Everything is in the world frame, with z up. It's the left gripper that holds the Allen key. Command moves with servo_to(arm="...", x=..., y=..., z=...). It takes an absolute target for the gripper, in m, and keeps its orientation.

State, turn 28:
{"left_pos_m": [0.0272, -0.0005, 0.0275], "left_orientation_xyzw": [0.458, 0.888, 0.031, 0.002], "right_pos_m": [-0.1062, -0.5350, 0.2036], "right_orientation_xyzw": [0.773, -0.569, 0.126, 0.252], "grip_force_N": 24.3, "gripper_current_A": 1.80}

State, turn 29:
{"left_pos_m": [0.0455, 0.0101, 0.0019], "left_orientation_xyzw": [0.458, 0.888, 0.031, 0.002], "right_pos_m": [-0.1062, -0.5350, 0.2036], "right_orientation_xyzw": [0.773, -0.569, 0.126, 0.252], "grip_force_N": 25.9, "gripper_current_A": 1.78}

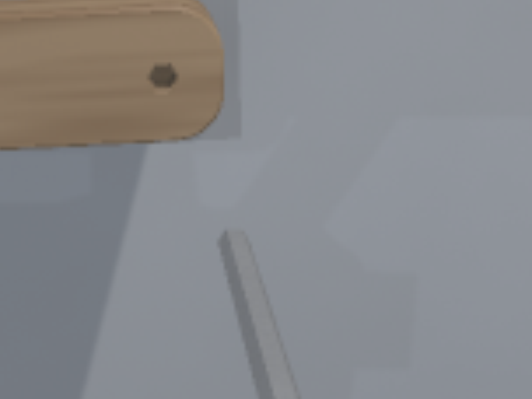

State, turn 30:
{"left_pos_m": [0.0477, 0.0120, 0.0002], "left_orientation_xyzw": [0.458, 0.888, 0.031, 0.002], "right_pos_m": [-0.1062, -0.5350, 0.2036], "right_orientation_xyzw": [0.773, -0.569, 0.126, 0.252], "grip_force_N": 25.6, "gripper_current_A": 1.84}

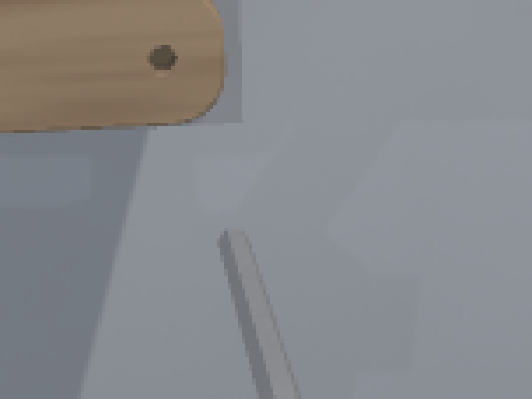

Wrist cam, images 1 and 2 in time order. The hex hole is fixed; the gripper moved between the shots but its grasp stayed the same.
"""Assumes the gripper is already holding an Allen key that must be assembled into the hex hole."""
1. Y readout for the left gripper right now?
0.0120
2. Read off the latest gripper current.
1.84 A
